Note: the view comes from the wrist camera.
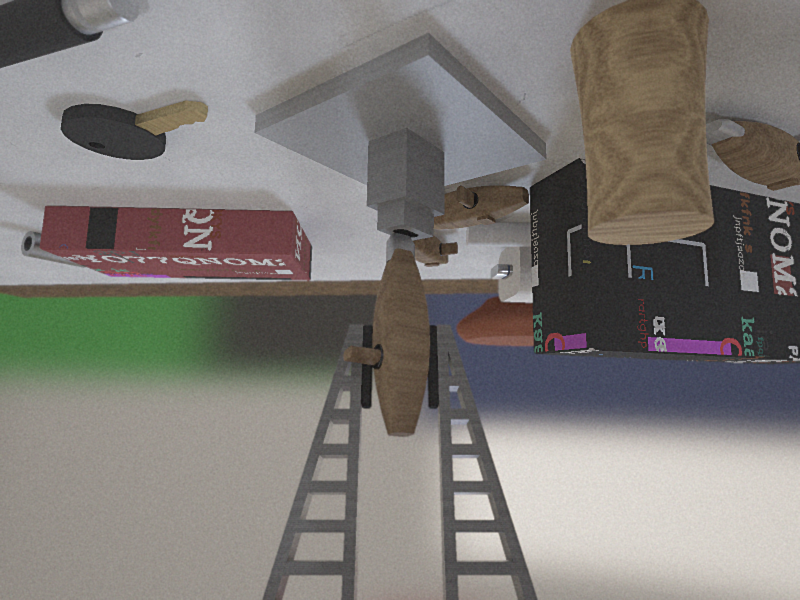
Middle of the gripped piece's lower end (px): (400, 236)
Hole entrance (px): (405, 233)
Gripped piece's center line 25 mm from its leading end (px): (400, 326)
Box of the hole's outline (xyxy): [392, 228, 418, 237]
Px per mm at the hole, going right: 3.9
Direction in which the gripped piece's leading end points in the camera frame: [0.00, -0.91, 0.41]
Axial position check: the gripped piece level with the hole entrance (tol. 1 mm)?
Yes
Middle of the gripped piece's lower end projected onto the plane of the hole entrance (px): (400, 234)
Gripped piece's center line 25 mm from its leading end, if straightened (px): (399, 332)
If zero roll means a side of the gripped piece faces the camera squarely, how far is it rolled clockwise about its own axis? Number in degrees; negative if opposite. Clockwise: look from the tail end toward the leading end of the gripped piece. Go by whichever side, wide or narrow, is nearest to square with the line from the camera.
26
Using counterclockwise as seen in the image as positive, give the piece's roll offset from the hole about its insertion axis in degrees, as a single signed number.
27
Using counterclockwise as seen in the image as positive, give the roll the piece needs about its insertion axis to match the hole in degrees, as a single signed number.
-27
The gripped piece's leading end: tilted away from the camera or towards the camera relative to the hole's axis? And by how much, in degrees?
15 degrees away
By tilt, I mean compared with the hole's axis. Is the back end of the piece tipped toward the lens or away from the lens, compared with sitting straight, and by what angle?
Toward the lens, 15°
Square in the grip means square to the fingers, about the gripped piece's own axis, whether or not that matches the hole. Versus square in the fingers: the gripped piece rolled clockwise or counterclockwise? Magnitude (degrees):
26 degrees clockwise
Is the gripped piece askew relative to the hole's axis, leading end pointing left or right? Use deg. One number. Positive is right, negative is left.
-1
